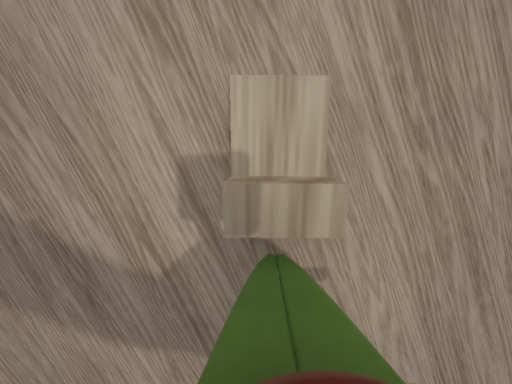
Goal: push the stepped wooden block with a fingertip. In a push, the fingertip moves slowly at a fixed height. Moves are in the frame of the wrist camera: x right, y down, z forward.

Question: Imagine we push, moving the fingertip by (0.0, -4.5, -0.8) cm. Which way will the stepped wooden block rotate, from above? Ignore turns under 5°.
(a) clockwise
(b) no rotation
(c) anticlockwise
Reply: b

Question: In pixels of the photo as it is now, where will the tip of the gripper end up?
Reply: (276, 181)

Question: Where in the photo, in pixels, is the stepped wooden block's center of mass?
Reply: (278, 167)

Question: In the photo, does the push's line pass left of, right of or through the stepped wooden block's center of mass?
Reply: Through it

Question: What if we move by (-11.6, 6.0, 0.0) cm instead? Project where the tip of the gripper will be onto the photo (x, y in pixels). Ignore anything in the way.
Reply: (84, 355)

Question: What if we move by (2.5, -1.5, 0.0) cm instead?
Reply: (316, 230)

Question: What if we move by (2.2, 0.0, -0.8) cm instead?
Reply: (314, 260)

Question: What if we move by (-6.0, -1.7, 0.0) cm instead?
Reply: (177, 228)
